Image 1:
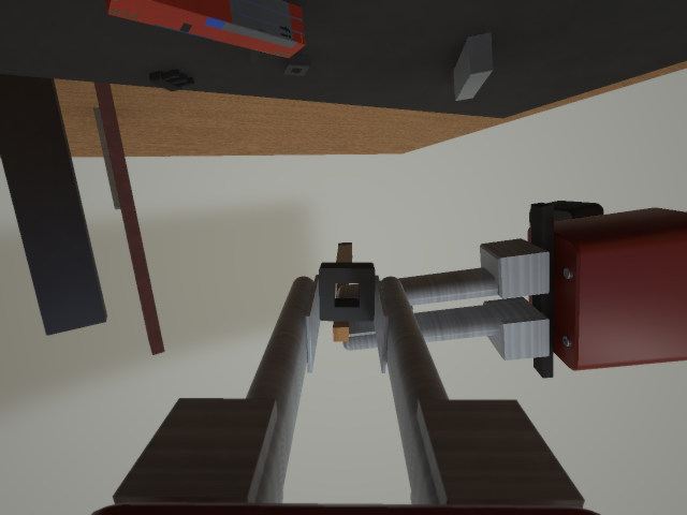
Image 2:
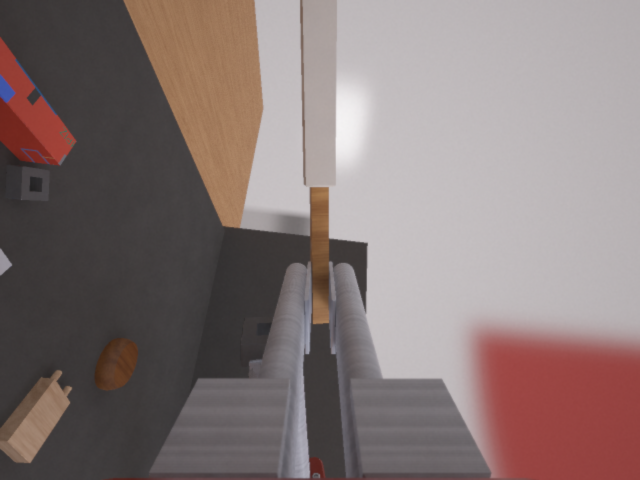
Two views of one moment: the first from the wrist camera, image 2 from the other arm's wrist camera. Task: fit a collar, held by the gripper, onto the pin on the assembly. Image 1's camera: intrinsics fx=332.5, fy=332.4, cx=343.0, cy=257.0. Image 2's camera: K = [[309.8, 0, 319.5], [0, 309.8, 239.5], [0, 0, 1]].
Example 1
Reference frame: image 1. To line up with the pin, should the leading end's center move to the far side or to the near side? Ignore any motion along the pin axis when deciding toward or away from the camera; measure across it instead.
far side
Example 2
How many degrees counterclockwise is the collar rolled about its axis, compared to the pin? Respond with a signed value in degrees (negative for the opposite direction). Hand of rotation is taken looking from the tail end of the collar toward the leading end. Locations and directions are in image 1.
-1
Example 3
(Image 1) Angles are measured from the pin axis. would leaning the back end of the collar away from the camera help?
yes
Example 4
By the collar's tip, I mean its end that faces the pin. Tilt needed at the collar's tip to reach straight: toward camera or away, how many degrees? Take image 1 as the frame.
Toward, 2°
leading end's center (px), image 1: (347, 287)
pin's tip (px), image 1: (340, 334)
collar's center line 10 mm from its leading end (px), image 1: (346, 294)
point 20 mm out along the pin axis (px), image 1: (339, 357)
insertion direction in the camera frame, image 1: [0.02, -0.27, 0.96]
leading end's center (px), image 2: (268, 328)
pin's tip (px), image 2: (320, 319)
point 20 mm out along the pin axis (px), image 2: (320, 355)
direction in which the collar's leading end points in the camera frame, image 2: [0.04, -0.97, -0.24]
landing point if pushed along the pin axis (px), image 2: (268, 327)
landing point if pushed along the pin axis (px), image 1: (347, 286)
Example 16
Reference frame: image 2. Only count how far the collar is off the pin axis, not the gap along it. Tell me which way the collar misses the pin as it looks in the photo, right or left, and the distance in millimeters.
Left, 24.8 millimeters
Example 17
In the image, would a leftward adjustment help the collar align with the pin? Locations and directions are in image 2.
No
